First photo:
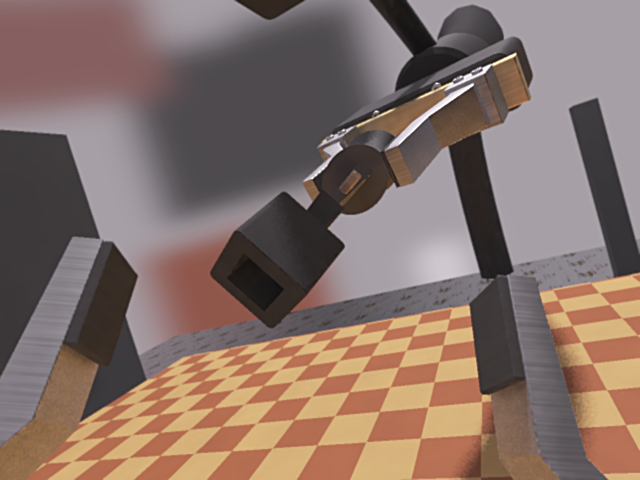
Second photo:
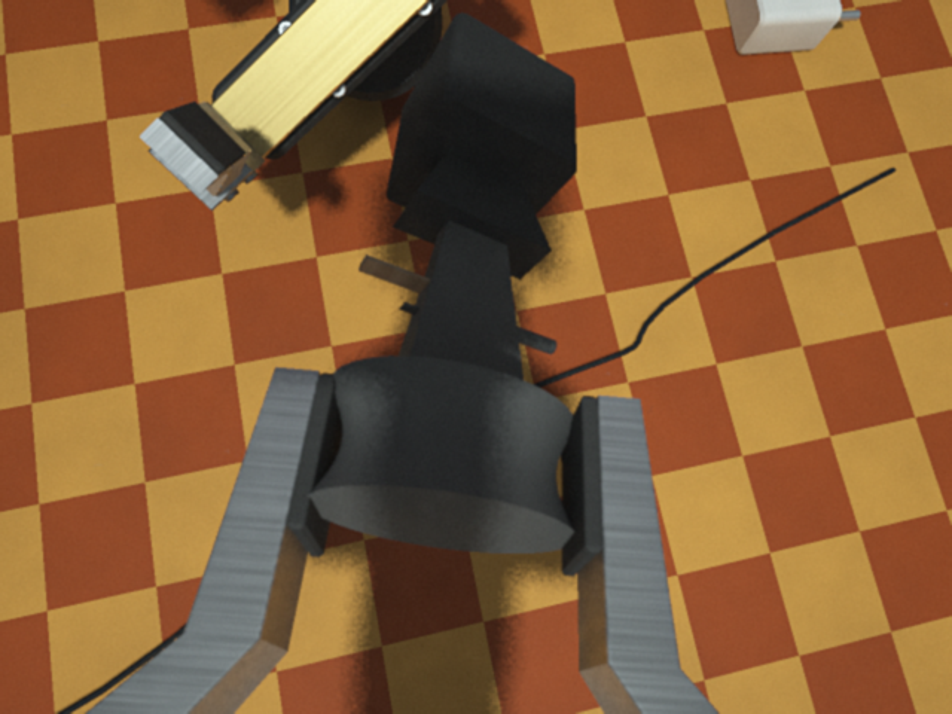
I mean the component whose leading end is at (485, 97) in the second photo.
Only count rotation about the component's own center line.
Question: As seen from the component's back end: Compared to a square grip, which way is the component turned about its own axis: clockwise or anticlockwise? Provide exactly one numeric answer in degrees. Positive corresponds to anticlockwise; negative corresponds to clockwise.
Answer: -26
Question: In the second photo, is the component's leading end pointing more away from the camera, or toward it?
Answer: Away
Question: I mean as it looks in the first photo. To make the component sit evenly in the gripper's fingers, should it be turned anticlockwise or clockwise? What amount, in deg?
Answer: Clockwise, 26 deg
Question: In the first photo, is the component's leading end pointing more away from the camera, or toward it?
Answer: Toward
